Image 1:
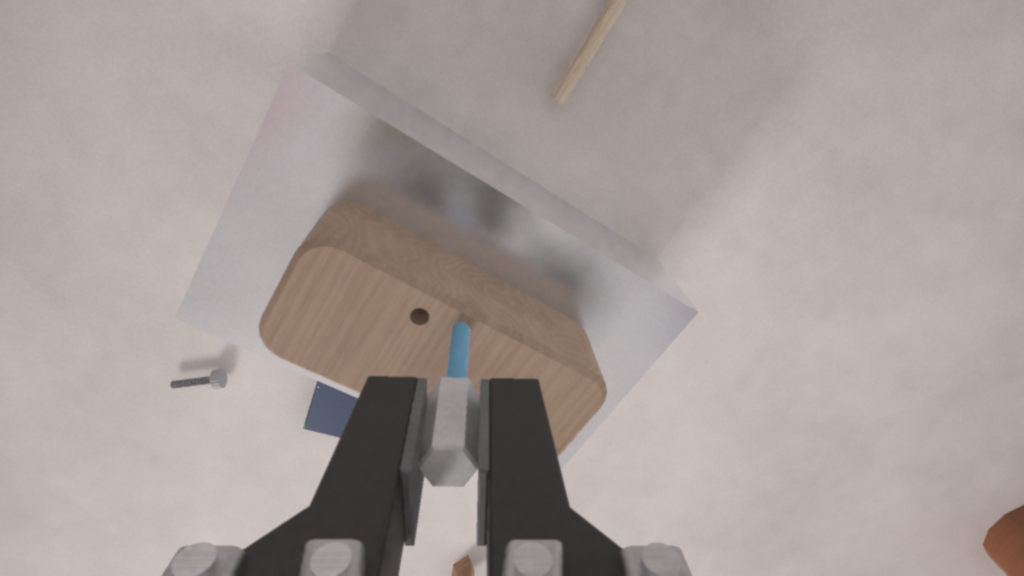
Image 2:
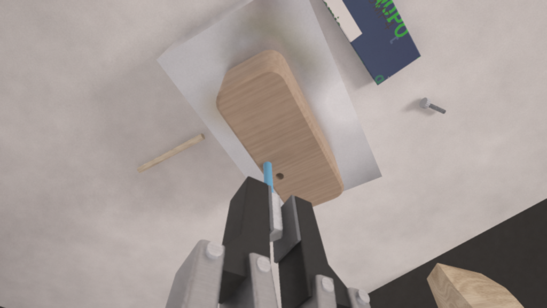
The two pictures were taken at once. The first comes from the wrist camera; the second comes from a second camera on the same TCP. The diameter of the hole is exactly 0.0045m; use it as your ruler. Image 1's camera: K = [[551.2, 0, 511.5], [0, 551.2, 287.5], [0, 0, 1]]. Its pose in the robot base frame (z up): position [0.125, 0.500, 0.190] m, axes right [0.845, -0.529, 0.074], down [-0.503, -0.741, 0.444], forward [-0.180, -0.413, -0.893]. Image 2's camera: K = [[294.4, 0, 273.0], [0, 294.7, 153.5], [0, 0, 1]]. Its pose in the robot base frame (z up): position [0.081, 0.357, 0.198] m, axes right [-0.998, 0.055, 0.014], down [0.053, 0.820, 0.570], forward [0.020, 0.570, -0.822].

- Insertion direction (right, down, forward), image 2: [-0.01, -0.57, 0.82]
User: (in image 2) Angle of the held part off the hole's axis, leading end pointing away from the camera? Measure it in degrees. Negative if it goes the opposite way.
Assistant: -1
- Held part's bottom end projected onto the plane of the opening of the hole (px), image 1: (460, 329)
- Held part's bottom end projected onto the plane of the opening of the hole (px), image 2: (267, 164)
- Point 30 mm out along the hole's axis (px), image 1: (407, 398)
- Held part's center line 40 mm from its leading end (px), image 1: (449, 452)
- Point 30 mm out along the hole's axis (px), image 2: (281, 220)
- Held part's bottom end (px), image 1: (460, 329)
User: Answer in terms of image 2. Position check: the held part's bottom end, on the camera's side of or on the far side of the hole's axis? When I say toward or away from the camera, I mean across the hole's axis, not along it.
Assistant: Camera's side
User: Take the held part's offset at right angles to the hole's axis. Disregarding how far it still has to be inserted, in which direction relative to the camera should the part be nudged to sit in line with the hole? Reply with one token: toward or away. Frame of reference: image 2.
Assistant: away
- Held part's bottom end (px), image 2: (267, 164)
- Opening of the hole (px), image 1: (419, 316)
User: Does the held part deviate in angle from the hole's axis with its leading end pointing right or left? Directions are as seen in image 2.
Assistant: Left
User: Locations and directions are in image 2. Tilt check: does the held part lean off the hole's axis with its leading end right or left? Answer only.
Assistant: Left
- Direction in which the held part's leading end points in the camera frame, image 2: [-0.05, -0.58, 0.81]
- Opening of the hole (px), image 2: (279, 176)
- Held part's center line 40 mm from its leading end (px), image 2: (270, 227)
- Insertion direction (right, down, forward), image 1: [-0.07, -0.44, 0.89]
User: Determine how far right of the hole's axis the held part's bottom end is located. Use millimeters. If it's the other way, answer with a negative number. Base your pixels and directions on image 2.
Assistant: -6.1
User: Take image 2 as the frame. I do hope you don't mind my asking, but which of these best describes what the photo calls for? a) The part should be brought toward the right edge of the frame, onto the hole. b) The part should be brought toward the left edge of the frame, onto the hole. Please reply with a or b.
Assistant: a
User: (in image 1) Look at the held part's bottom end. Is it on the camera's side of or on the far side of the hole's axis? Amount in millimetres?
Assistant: Far side, 2.5 mm
